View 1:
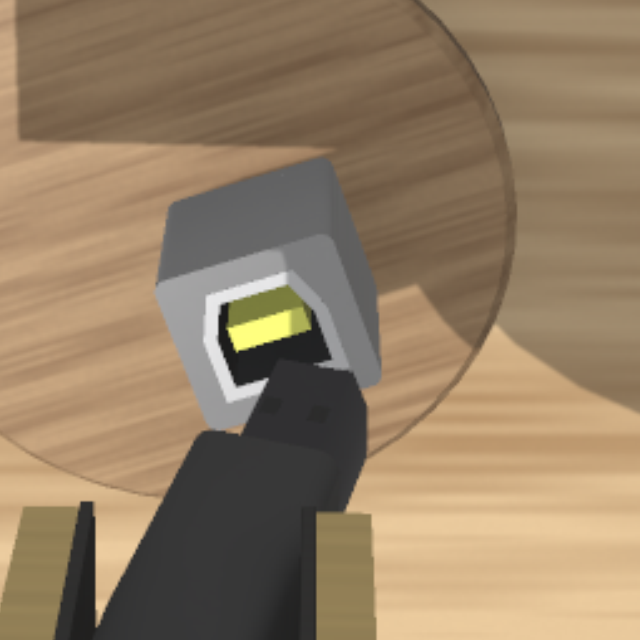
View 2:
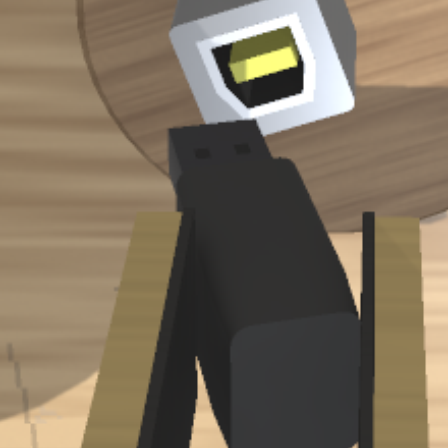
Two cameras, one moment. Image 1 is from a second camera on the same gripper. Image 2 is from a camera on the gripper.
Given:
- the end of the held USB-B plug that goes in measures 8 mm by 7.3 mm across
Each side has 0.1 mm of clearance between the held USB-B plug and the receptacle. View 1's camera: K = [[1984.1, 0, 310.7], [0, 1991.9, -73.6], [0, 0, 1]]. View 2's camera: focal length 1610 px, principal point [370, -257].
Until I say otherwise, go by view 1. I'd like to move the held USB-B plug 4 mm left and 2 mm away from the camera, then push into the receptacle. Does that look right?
Not yet. Swing the held USB-B plug's back end 15° right and 5° towards the camera, pivoting on its leading end. Turn it 20° counterclockwise, as seen from its back end. Then make that move, and push it straight in.
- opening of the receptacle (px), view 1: [269, 334]
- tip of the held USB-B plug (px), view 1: [316, 404]
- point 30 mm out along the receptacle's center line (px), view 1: [258, 567]
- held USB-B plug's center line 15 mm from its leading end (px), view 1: [255, 537]
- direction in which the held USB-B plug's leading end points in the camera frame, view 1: [0.27, -0.38, 0.88]
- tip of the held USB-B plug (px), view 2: [211, 158]
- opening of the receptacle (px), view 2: [262, 69]
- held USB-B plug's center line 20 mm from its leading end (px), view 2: [255, 277]
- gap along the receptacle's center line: 13 mm
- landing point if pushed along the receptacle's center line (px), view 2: [224, 84]
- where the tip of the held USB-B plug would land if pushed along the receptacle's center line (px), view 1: [316, 315]
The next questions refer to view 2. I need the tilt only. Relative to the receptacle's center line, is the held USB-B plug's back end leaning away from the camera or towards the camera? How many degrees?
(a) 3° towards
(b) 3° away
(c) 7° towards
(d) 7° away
c
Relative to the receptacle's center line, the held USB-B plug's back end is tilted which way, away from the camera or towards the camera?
towards
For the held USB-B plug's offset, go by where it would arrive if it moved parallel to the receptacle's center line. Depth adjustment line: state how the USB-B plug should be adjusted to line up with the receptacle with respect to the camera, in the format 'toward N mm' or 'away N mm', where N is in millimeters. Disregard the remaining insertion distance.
toward 2 mm
